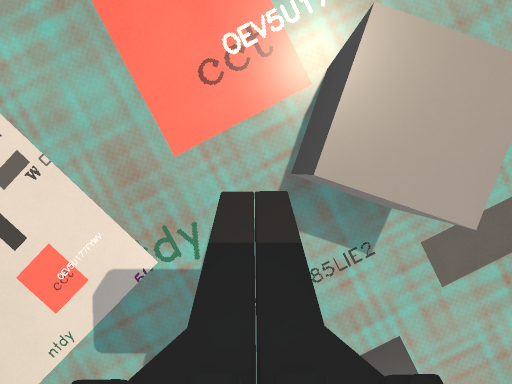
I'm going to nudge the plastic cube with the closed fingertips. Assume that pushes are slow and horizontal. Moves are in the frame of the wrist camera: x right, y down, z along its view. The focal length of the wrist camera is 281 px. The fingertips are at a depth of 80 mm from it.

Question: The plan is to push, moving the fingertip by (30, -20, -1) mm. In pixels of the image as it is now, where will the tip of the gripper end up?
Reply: (363, 151)

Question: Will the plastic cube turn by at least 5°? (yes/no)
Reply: yes
